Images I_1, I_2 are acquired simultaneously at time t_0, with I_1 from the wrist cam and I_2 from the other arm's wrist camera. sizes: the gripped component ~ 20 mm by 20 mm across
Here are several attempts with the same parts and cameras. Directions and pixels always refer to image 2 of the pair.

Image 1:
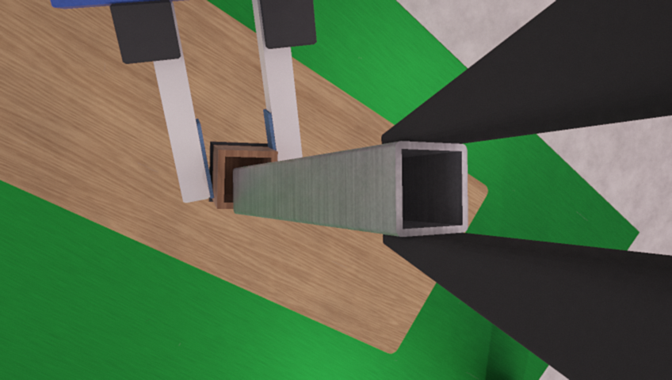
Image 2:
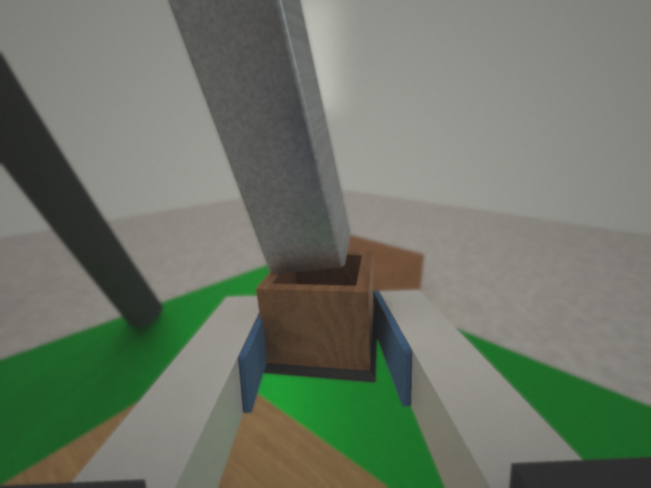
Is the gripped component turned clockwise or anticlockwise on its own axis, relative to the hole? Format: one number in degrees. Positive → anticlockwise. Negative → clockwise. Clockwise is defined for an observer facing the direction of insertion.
0

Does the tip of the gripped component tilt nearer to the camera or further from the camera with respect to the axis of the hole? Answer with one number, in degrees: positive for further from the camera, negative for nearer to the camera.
9

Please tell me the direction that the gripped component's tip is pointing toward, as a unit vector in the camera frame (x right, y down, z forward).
[0.23, 0.86, 0.46]

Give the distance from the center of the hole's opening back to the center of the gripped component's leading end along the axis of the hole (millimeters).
3.3

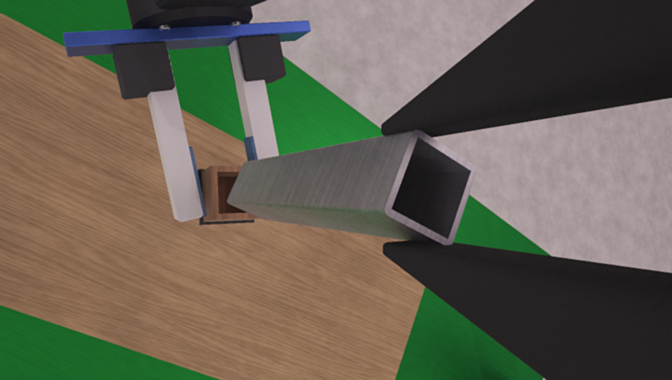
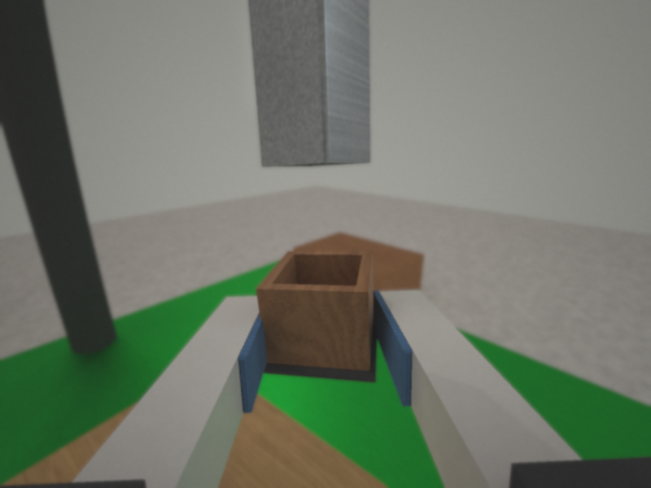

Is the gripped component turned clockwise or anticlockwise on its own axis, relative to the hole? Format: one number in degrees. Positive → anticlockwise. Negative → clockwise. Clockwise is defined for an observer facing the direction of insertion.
-25

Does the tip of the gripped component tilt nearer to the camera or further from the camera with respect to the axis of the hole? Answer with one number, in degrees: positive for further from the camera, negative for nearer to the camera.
-6

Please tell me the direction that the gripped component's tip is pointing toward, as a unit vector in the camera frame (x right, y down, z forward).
[0.04, 0.98, 0.22]

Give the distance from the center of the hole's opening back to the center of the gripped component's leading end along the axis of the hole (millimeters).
26.5

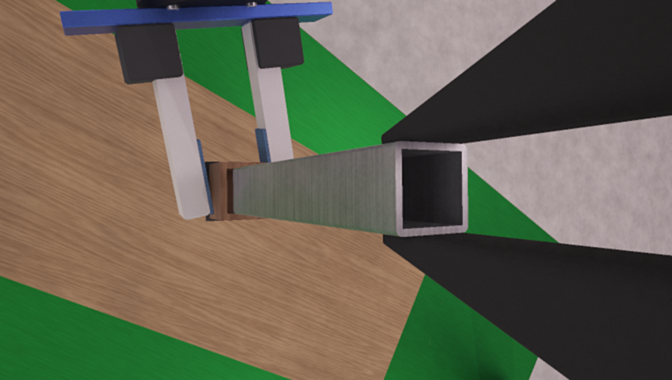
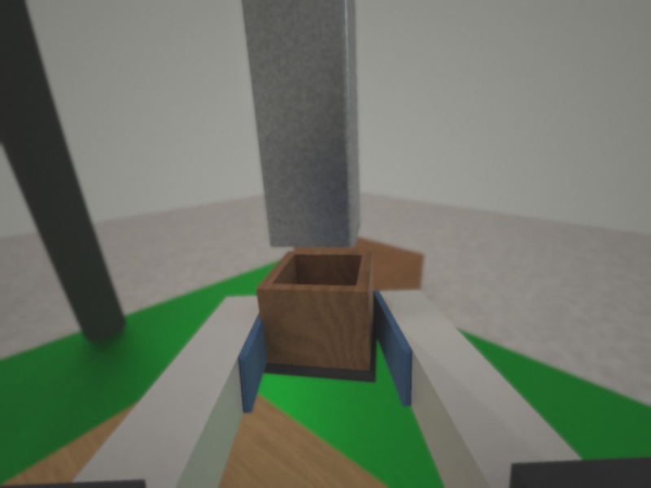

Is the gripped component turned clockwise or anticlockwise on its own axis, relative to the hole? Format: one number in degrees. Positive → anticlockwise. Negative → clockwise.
0

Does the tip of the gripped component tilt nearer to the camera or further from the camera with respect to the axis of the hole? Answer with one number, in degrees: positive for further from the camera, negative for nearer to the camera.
0

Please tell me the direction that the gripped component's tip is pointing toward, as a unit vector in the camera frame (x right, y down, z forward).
[0.06, 0.95, 0.31]

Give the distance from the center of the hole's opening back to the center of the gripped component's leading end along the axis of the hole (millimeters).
9.3

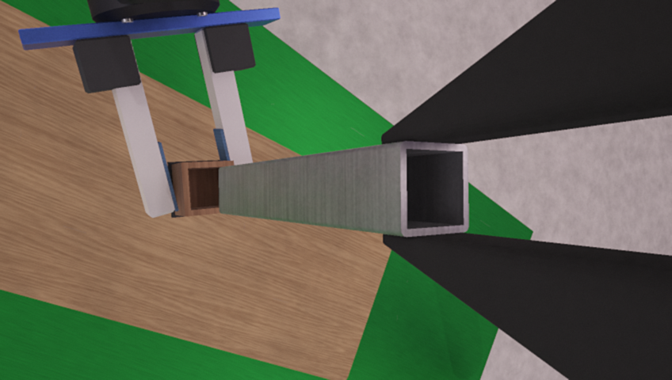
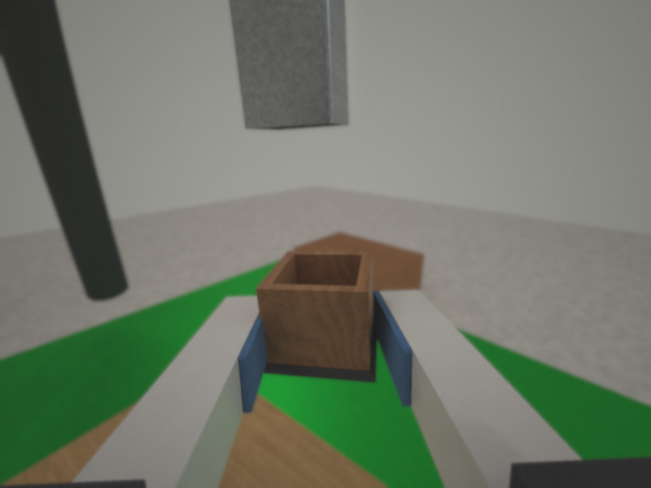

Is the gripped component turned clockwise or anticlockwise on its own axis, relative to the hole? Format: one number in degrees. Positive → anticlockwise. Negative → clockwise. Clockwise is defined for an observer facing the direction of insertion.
-3

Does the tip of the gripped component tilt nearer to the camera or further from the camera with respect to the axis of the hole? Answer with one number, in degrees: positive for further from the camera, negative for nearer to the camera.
0

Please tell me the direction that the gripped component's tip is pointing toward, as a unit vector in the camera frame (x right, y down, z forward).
[0.06, 0.95, 0.31]

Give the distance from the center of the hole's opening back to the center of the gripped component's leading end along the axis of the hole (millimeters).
35.5

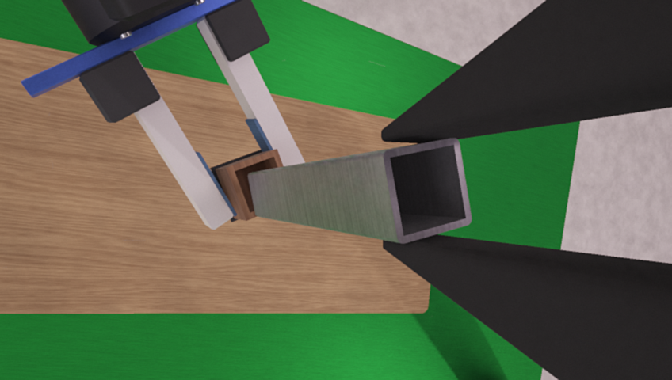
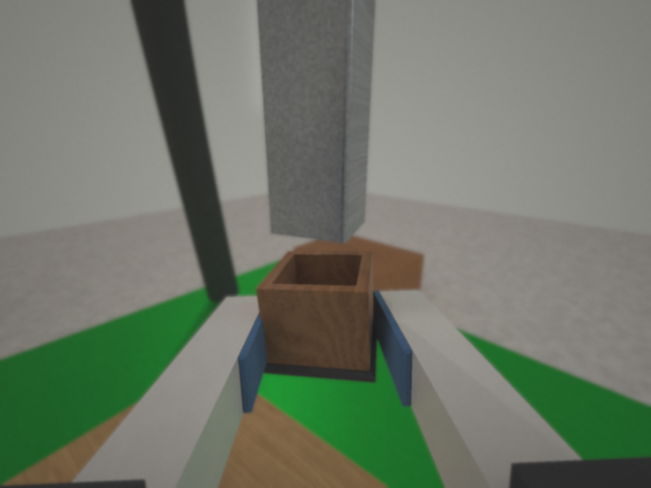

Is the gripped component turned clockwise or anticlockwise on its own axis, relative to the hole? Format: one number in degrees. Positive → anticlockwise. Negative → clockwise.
-10

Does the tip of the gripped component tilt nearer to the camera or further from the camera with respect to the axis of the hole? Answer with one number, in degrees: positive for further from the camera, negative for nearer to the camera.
2

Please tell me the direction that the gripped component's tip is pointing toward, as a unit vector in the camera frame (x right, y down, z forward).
[0.00, 0.94, 0.35]

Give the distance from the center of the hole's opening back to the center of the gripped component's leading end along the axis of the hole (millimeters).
10.5

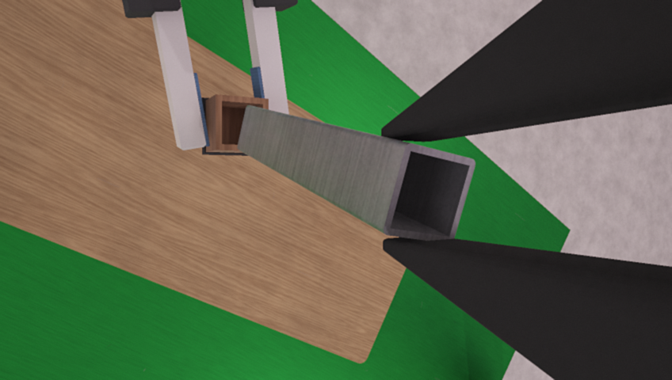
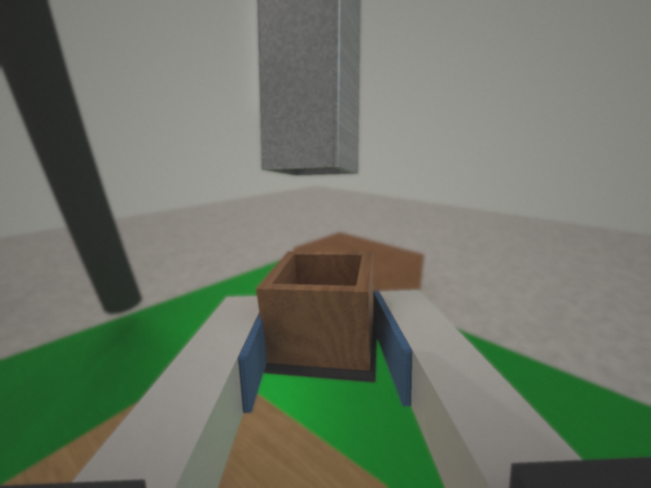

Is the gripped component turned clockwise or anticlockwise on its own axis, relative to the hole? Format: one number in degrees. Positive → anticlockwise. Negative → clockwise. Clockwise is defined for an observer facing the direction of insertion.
-10

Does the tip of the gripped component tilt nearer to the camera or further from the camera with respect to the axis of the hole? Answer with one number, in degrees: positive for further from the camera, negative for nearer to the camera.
-10

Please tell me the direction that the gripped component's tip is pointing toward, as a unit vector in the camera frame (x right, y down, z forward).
[0.00, 0.99, 0.13]

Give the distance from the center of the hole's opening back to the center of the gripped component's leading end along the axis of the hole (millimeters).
24.5
